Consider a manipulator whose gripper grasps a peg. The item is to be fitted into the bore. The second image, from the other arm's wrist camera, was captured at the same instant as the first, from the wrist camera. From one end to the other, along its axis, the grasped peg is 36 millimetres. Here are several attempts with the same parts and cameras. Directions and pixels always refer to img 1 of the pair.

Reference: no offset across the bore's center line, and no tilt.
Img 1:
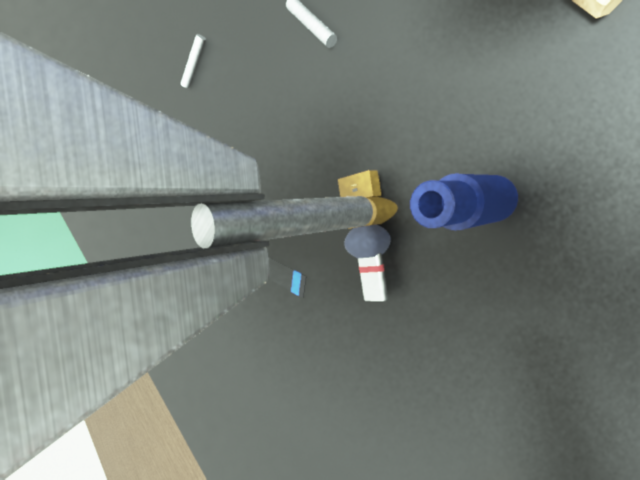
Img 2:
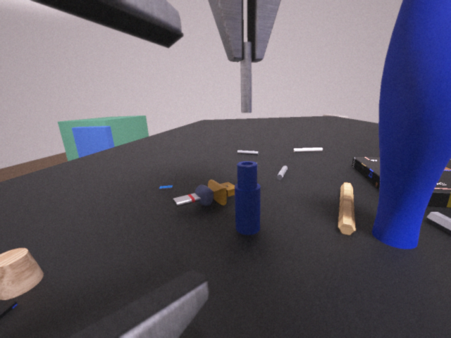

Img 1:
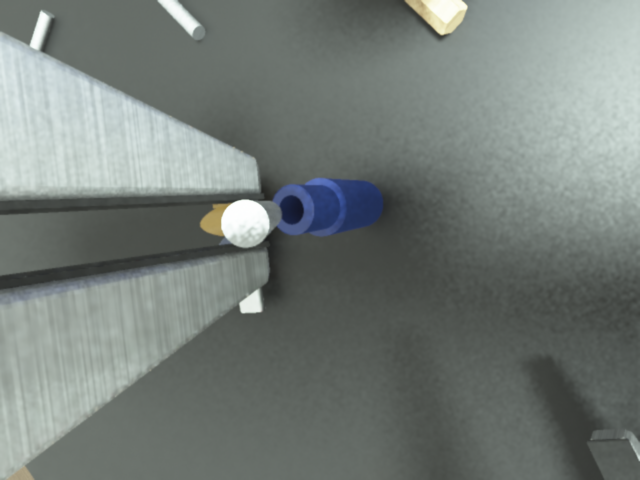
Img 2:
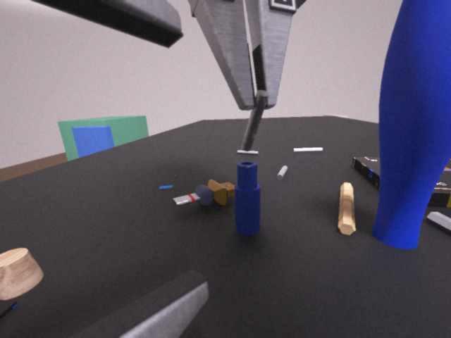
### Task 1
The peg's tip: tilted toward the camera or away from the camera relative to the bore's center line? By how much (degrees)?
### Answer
Away, 32 deg
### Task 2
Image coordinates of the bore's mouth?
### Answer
[291, 210]
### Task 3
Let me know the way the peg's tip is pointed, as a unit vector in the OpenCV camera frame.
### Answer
[-0.05, -0.09, 0.99]

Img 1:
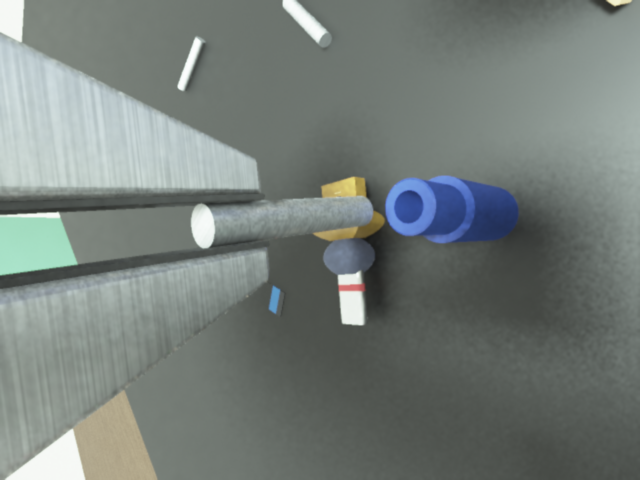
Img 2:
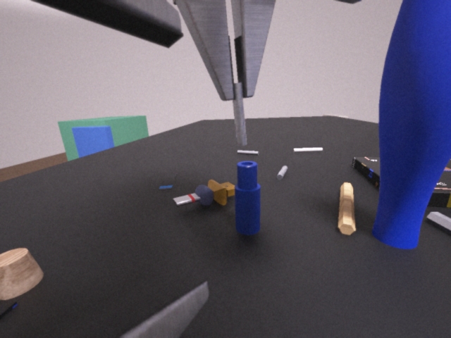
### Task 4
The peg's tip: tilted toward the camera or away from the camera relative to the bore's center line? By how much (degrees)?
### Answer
Away, 2 deg
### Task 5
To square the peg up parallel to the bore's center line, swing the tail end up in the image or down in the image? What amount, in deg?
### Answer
Up, 5 deg
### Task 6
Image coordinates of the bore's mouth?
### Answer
[408, 206]
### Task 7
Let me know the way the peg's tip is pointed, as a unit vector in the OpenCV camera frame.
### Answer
[0.69, -0.10, 0.72]
